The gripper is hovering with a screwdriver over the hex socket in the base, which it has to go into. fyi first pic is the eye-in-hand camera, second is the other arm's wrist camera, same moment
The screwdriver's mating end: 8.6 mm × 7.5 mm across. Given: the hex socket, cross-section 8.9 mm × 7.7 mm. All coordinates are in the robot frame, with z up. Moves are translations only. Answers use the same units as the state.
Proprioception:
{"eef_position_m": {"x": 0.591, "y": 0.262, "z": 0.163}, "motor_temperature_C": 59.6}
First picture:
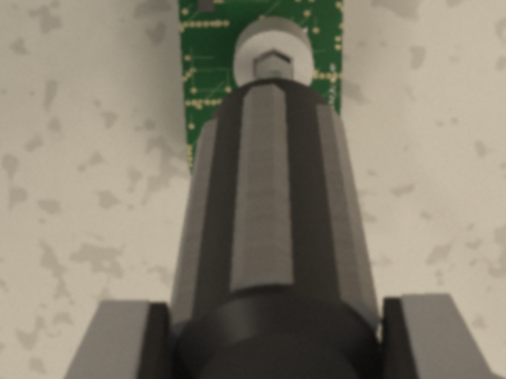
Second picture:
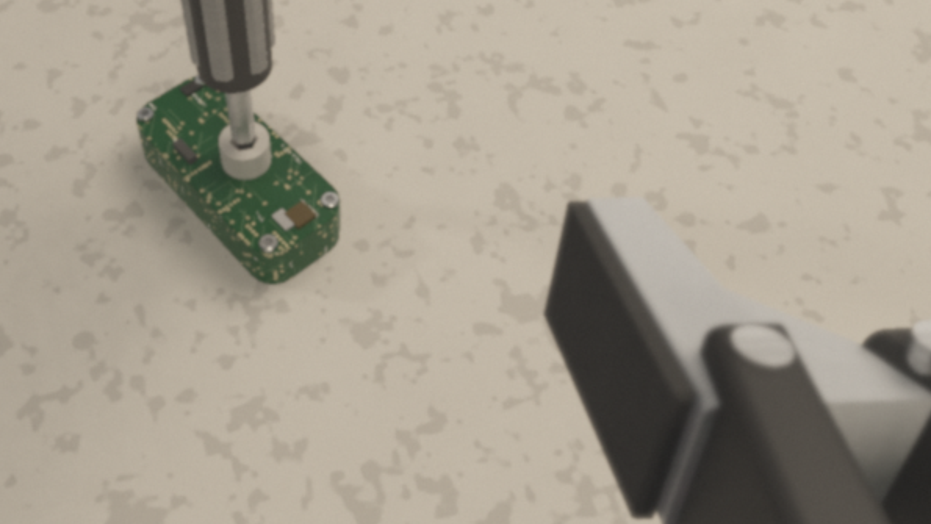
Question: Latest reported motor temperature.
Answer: 59.6 C
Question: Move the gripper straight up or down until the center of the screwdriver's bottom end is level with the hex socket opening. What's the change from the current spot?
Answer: {"x": 0.000, "y": 0.000, "z": -0.002}
